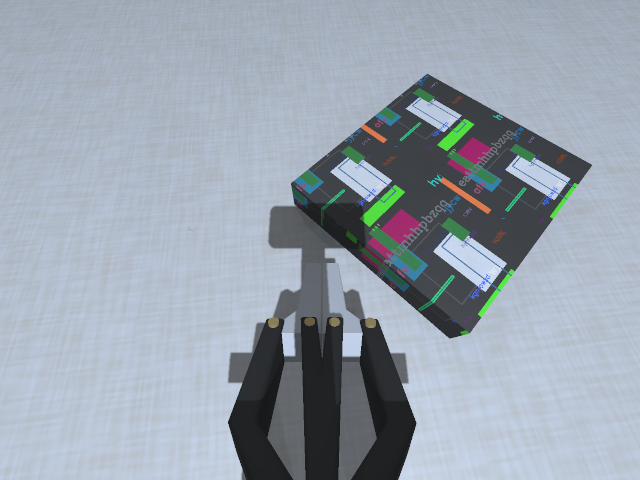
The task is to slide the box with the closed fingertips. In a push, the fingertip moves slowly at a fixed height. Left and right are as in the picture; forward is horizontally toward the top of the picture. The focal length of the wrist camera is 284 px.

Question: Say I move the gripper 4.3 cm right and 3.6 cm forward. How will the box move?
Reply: It slides along with almost no turn.

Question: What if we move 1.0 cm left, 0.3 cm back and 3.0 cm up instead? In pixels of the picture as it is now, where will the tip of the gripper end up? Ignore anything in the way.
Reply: [300, 263]

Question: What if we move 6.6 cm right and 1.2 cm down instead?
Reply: [427, 281]

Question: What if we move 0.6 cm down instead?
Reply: [322, 278]

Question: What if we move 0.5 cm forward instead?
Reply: [322, 268]
